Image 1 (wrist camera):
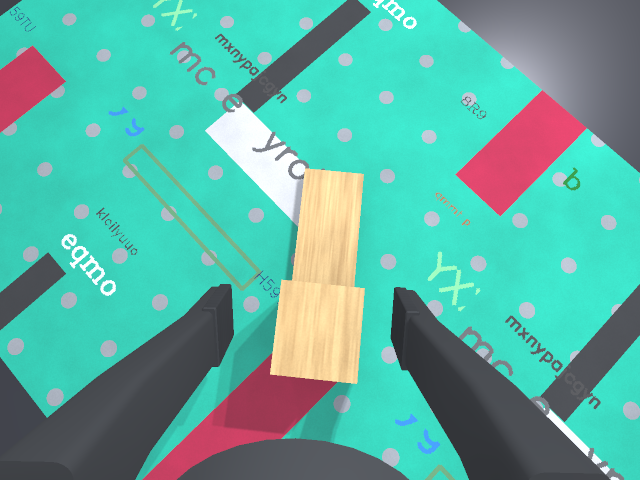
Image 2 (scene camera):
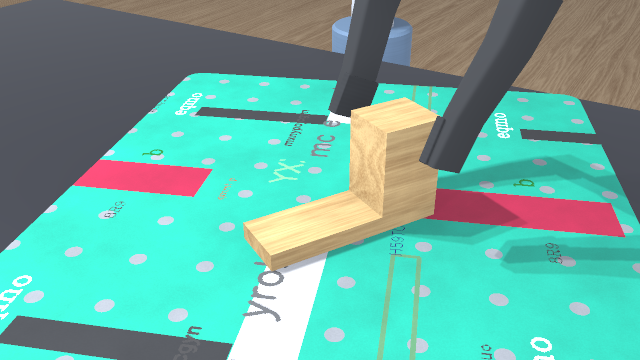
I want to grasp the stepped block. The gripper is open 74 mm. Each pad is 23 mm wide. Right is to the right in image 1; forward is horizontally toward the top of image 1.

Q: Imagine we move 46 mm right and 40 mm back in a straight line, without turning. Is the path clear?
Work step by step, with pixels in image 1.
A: Path of the gripper's tip: (312, 311) to (415, 403)
Height above the table: 53 mm to 53 mm
After 27 mm, a finger hits the stepped block at (275, 368).
Answer: No.
